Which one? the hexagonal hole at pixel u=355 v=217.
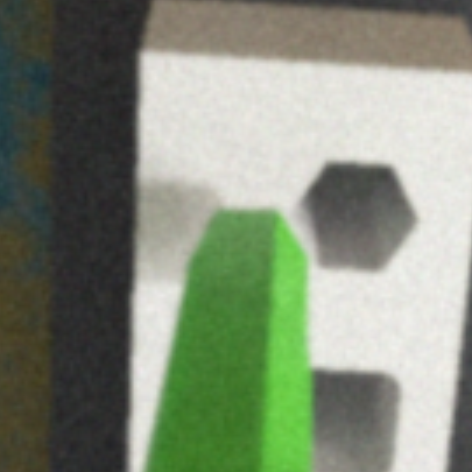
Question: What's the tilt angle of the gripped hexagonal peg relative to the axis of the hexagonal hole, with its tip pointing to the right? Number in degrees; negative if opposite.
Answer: 2
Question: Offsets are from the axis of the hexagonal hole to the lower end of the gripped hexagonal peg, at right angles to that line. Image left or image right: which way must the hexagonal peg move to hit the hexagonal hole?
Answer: Image right
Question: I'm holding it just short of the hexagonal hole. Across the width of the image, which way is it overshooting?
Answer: To the left.
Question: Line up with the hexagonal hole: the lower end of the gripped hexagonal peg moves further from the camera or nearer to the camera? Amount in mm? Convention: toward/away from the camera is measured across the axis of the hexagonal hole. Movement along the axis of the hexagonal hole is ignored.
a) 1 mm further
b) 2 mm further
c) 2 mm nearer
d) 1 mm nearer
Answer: d
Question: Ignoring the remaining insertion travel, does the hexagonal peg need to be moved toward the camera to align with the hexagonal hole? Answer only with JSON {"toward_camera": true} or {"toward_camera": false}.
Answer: {"toward_camera": true}
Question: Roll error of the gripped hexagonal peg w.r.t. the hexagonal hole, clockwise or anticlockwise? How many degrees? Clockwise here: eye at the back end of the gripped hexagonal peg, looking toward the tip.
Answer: anticlockwise, 5°
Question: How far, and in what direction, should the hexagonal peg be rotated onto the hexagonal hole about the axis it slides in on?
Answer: 5 degrees clockwise
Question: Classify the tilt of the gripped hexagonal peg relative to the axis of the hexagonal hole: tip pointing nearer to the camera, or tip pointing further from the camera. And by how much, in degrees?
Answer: further, 4°
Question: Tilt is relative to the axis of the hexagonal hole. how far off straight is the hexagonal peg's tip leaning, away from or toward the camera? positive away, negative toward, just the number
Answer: +4°
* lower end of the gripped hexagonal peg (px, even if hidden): (249, 257)
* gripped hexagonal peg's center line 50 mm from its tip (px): (234, 394)
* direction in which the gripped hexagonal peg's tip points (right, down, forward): [-0.01, -0.41, 0.91]
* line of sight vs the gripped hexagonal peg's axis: 16°
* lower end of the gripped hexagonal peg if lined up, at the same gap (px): (359, 240)
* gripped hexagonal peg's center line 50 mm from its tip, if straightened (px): (251, 421)
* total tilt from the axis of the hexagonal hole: 4°
